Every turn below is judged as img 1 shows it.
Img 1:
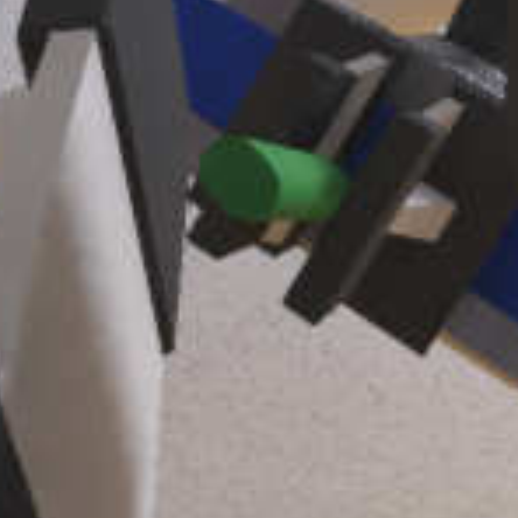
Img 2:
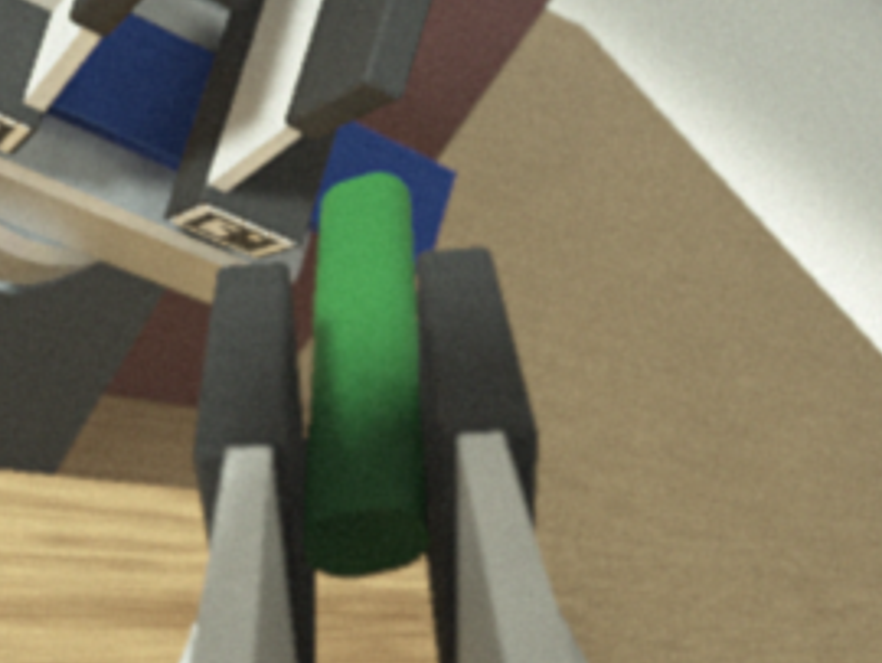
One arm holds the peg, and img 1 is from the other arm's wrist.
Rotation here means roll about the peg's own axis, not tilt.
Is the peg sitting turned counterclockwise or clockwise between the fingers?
Clockwise
